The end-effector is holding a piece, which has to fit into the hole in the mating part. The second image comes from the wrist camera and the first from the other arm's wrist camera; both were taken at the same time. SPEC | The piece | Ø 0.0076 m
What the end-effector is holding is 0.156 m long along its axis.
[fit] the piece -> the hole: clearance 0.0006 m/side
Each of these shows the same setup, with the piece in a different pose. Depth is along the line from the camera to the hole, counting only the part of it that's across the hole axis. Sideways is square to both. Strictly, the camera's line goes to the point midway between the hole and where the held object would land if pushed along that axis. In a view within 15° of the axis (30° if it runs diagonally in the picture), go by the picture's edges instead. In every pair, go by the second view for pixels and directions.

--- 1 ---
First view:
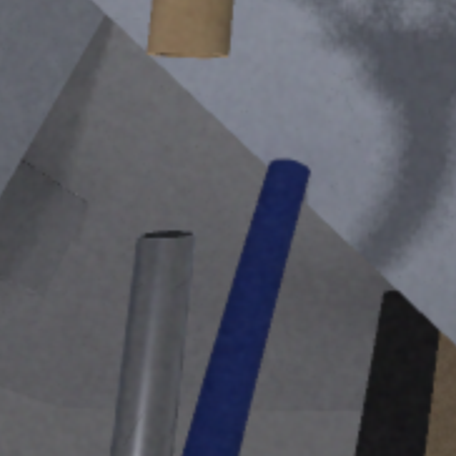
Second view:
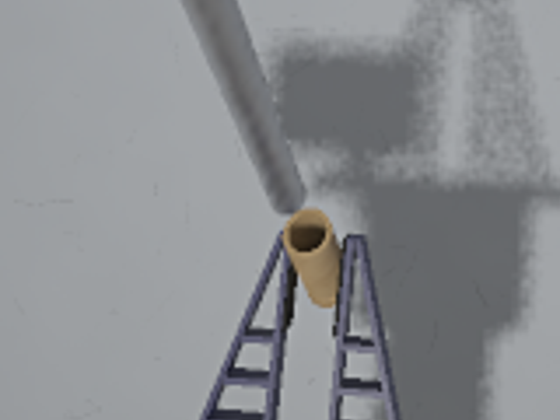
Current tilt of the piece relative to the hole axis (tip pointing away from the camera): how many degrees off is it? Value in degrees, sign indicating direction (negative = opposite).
1
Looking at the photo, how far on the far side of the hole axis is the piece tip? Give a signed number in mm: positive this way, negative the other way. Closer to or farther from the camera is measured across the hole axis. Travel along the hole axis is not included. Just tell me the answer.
-1.2
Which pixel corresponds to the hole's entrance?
(307, 232)

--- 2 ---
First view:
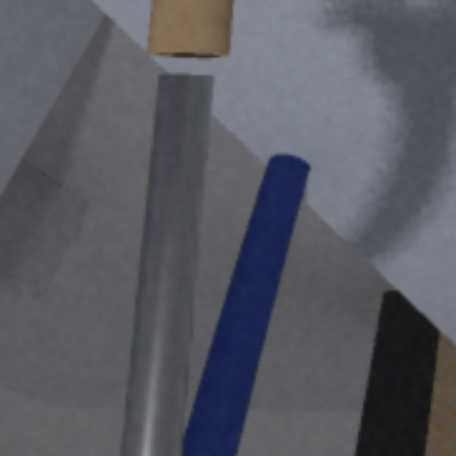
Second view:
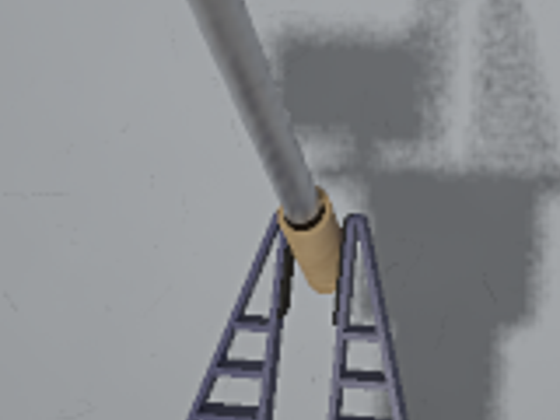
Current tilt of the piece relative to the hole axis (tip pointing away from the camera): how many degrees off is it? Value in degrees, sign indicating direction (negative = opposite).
0
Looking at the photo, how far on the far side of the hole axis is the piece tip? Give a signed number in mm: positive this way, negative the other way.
0.0
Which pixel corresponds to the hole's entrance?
(304, 210)

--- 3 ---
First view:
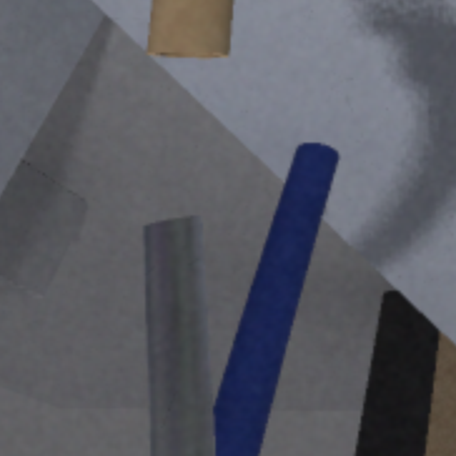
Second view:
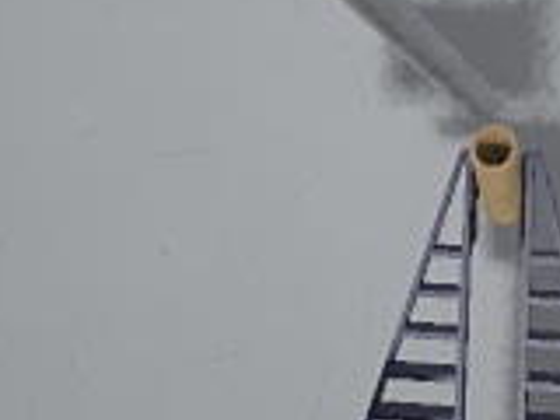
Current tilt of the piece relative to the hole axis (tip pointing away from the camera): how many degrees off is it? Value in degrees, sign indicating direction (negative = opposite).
4
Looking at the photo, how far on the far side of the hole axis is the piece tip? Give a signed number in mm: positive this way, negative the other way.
0.1
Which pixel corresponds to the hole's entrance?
(493, 148)

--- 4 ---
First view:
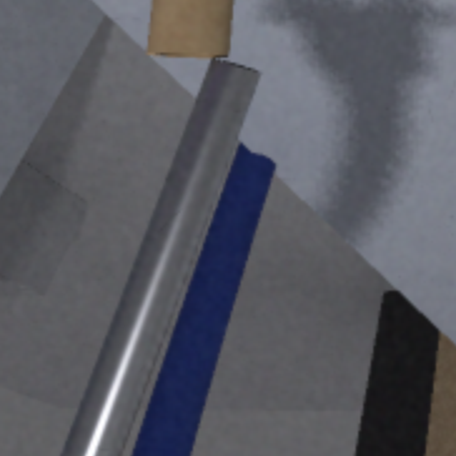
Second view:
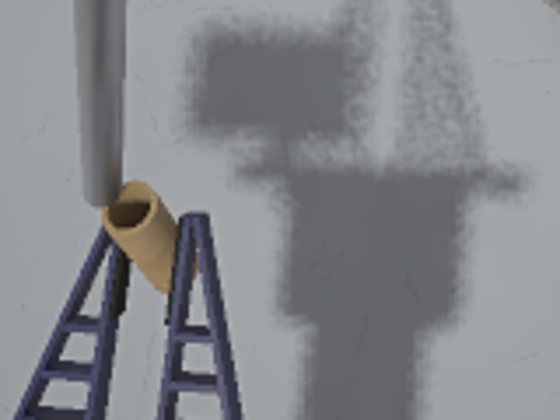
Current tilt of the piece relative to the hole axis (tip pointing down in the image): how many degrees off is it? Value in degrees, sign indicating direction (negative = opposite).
-1
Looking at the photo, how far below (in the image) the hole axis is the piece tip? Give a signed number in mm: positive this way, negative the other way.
-3.3
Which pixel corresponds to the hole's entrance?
(129, 207)

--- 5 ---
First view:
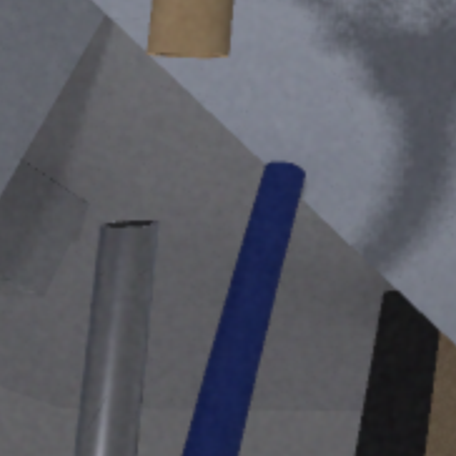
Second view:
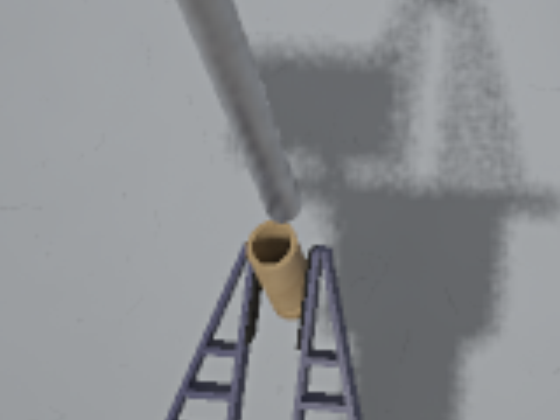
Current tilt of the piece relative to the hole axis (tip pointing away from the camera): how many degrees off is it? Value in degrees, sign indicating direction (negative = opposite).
0
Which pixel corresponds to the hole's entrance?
(271, 244)

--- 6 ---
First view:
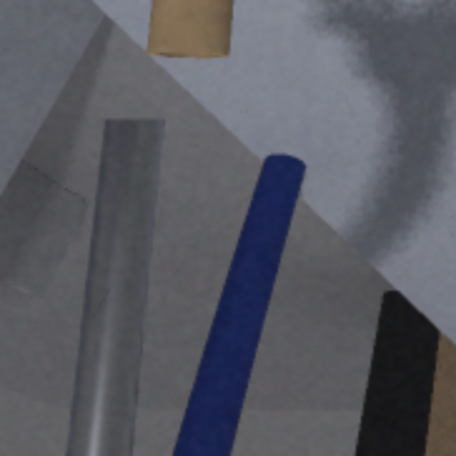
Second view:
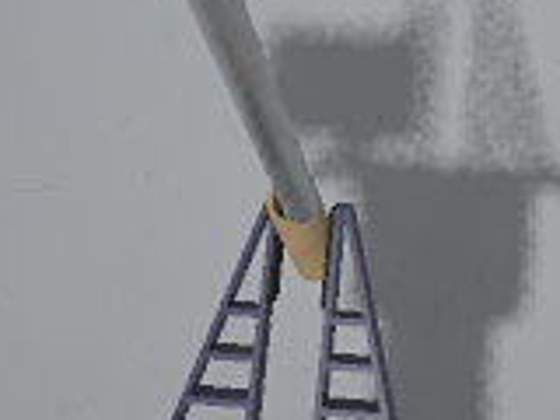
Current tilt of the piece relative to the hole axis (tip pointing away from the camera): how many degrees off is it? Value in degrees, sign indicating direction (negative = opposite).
0
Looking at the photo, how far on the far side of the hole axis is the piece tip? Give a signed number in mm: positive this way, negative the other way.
-6.3
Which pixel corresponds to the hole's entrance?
(292, 199)
